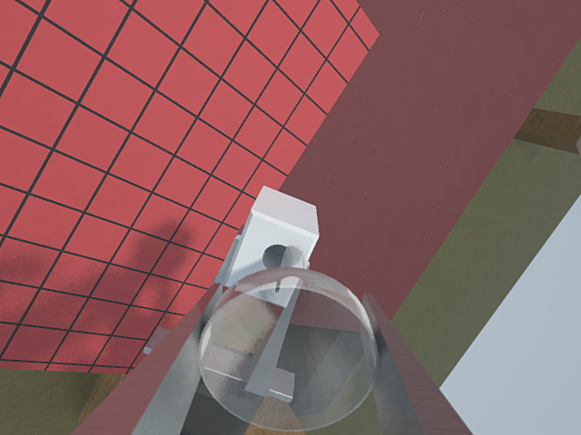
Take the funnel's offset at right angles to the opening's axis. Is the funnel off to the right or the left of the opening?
It's off to the right.
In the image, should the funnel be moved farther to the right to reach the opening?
No
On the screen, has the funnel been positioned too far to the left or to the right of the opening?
It has been positioned too far to the right.
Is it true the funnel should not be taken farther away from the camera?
No
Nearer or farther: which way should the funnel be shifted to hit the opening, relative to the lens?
Farther
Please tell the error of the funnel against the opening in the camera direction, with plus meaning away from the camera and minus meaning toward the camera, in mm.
-4 mm
